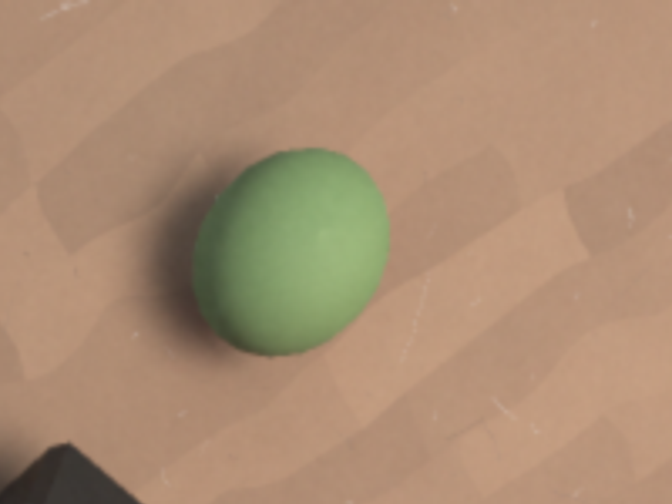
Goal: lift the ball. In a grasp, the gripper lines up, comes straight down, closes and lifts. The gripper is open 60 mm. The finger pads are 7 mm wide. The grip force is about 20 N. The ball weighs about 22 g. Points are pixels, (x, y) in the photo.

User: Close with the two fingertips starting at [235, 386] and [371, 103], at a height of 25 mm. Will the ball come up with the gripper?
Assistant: Yes
